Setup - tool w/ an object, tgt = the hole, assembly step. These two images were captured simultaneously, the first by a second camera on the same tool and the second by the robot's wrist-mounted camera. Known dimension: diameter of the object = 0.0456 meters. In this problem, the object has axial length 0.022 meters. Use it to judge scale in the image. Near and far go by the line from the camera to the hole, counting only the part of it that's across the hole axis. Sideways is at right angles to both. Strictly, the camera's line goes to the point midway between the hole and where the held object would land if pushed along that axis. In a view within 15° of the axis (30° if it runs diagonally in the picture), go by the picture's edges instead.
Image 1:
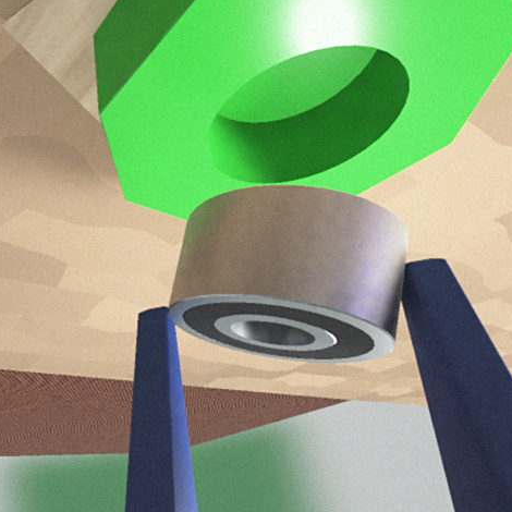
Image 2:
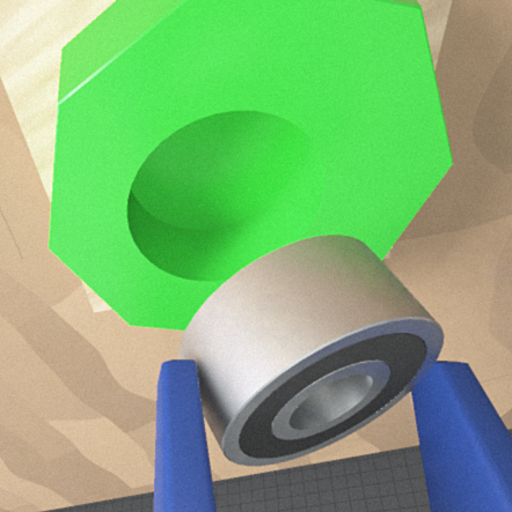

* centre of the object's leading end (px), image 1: (288, 240)
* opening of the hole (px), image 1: (301, 126)
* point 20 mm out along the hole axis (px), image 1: (317, 196)
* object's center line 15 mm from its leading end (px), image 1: (277, 303)
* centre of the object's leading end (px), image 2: (276, 324)
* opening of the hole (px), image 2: (223, 209)
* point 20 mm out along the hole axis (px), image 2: (234, 266)
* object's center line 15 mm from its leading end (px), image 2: (311, 376)
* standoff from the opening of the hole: 32 mm
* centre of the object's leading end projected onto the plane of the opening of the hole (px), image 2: (252, 227)
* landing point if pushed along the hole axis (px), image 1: (265, 122)
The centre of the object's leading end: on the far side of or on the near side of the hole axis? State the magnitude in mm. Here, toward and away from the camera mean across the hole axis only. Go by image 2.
8 mm to the far side
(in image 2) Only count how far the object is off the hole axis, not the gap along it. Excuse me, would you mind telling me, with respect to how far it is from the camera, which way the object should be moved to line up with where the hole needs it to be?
Nearer the camera
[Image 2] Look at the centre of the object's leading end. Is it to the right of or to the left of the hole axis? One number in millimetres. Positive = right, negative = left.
6
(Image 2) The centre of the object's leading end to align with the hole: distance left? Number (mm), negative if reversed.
6
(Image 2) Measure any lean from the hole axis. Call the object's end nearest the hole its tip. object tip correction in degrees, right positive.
17
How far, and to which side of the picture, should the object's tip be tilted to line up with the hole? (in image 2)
17° to the right
